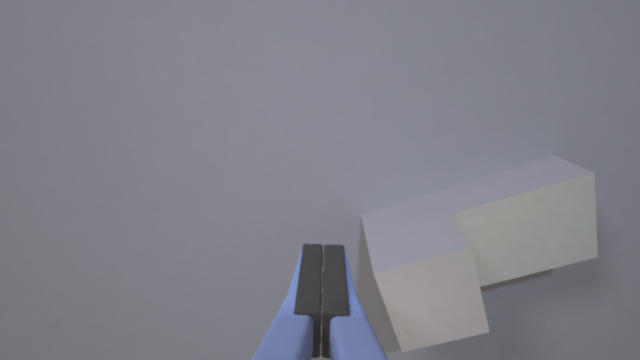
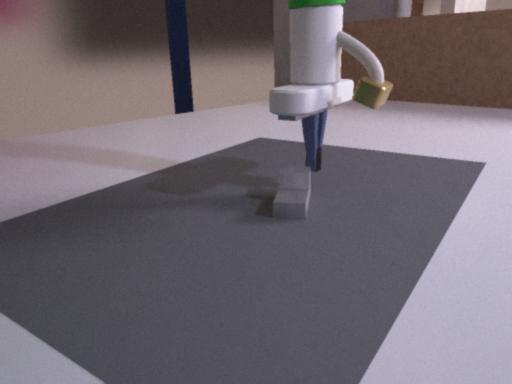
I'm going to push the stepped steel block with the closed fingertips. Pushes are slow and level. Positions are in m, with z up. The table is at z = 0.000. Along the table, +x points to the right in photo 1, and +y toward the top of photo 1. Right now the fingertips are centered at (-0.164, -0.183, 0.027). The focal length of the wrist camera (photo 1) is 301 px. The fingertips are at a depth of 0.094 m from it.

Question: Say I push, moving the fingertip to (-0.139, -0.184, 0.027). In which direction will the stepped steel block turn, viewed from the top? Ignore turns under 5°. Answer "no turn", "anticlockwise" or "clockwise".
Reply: no turn
